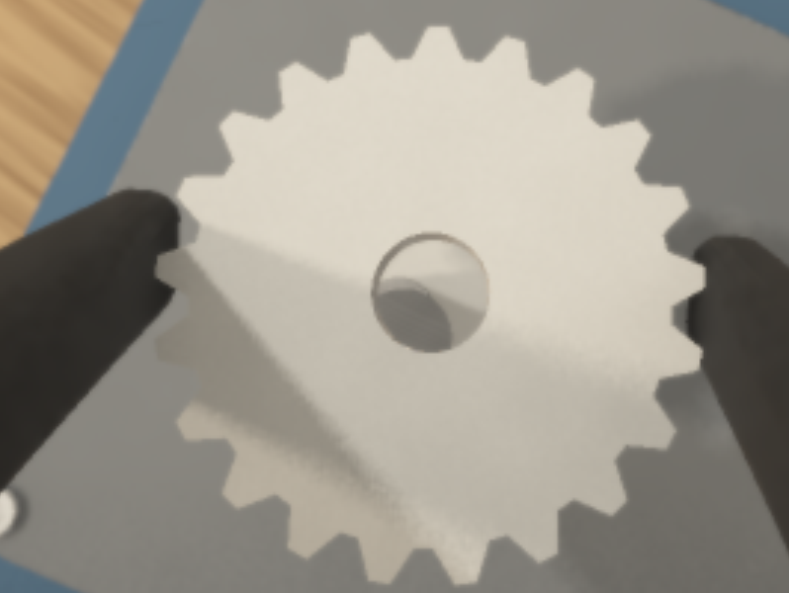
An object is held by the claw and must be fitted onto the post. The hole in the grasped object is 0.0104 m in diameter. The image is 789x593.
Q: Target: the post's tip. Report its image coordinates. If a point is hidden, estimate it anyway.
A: [403, 338]
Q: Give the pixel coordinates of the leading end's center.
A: [433, 295]
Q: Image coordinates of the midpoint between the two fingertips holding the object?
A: [434, 269]
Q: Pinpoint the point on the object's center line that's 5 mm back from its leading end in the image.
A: [431, 293]
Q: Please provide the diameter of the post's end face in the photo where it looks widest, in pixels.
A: 100
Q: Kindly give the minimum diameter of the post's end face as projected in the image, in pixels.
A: 97
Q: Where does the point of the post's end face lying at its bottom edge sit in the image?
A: [402, 388]
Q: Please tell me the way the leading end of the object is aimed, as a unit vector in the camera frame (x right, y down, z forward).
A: [-0.02, 0.21, 0.98]
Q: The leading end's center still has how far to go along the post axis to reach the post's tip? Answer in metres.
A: Hard to tell when looking along the axis: about 0.0050 to 0.0180 m. A side view would help.
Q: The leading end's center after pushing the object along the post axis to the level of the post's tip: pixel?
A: [428, 291]
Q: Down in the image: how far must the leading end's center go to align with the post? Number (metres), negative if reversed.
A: 0.0046
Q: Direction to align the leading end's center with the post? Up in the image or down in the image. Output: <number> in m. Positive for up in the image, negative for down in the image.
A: -0.0046
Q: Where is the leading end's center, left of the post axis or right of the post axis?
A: Right
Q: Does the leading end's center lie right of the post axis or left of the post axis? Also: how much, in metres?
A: 0.0026 m right
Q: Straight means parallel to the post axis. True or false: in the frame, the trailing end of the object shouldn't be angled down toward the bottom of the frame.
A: False
